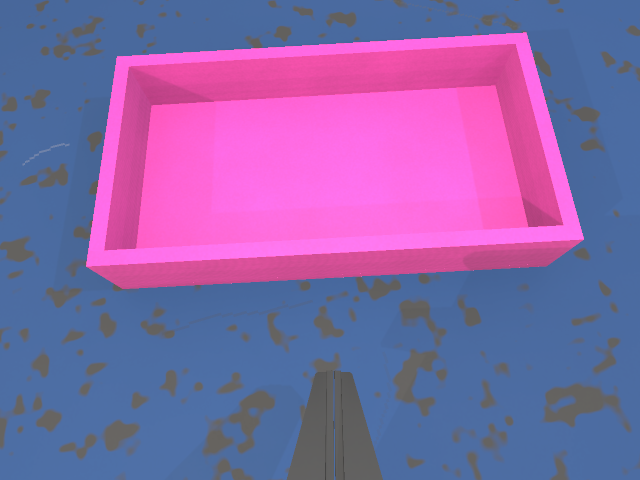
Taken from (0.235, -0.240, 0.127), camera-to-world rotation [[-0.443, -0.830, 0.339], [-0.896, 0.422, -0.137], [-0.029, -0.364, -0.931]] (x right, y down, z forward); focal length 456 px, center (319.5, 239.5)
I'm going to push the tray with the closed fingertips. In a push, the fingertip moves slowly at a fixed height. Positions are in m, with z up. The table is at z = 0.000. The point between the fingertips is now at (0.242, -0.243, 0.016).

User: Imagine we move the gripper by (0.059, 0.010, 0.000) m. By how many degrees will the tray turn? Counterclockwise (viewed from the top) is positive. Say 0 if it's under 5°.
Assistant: -19

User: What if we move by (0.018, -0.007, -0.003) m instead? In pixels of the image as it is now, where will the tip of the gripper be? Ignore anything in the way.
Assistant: (327, 301)

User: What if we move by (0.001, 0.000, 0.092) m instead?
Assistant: (318, 199)
